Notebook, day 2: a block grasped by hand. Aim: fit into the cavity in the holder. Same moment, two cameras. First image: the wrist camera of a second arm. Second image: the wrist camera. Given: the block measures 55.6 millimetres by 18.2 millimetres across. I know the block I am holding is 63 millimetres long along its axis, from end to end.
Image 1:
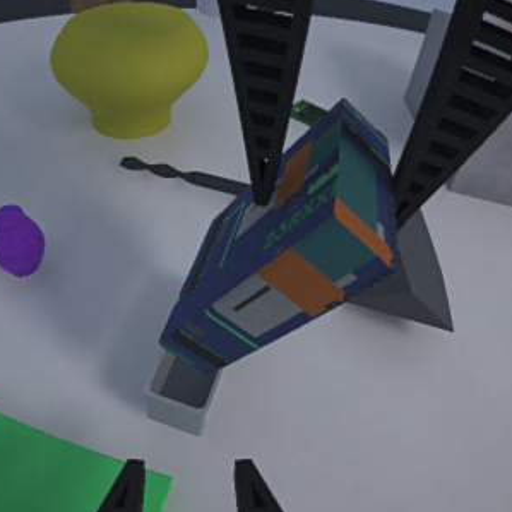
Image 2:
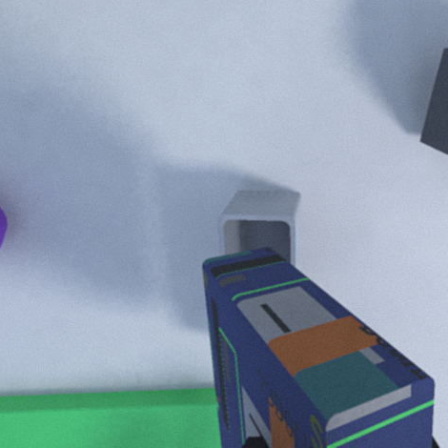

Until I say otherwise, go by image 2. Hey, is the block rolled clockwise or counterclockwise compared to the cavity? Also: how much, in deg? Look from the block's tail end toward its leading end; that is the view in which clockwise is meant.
Counterclockwise, 1.4°
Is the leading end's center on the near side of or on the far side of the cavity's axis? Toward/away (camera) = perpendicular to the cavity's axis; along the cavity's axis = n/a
Near side
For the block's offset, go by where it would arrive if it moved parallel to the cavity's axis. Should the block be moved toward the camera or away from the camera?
away from the camera
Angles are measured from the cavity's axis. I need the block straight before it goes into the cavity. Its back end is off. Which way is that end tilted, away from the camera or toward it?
Toward the camera.
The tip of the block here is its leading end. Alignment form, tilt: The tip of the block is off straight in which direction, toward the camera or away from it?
The tip is off straight by 13.6° away from the camera.
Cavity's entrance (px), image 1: (203, 331)
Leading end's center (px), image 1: (212, 288)
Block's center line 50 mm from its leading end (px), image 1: (327, 199)
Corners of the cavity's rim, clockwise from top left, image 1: (204, 266), (251, 281), (203, 410), (147, 390)
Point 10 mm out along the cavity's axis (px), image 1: (205, 316)
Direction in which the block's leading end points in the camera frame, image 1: [-0.54, 0.45, 0.71]
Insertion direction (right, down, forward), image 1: [-0.06, 0.62, 0.78]
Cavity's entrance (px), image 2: (259, 305)
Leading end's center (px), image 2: (246, 351)
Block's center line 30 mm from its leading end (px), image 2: (293, 419)
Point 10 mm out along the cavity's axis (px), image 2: (254, 323)
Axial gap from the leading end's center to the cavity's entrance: 24.7 mm
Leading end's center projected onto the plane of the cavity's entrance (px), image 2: (261, 302)
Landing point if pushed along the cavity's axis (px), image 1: (206, 330)
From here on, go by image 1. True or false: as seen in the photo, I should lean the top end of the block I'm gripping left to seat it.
True
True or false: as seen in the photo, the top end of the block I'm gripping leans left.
False
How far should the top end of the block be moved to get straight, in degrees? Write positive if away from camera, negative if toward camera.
+2.4°
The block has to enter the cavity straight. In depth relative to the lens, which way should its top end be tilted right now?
Away from the lens
